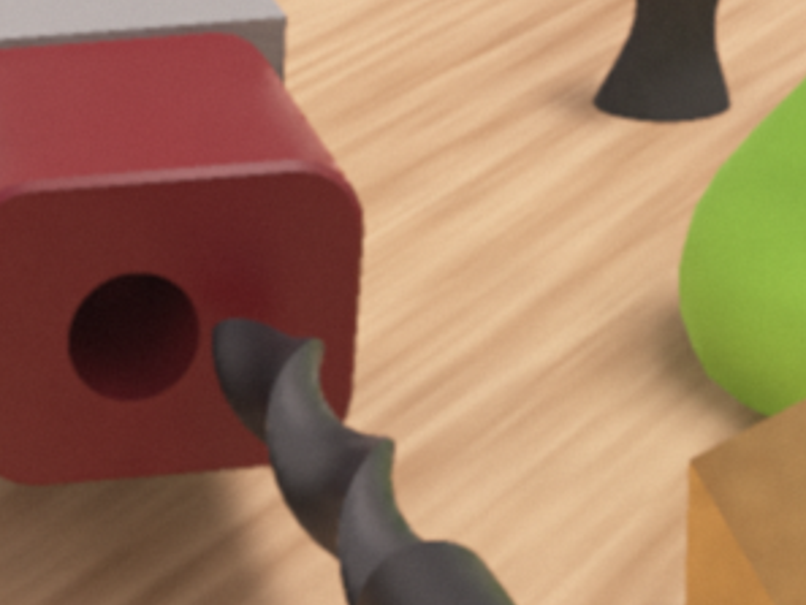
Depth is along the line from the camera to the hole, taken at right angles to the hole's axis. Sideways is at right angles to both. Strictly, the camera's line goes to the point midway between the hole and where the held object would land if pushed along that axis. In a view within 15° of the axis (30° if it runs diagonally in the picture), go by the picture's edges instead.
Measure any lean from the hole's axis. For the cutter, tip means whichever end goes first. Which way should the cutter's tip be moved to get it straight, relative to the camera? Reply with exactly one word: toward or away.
toward

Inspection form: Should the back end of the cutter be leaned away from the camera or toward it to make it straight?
The back end should be leaned 3° away from the camera.

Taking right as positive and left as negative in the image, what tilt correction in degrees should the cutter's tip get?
3°

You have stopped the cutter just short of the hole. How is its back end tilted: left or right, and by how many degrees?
Right, 3°

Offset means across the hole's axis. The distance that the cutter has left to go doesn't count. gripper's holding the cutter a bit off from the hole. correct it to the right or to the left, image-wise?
to the left

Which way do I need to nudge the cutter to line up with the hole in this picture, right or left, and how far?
Left, 11.0 mm

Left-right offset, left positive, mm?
-11.0 mm
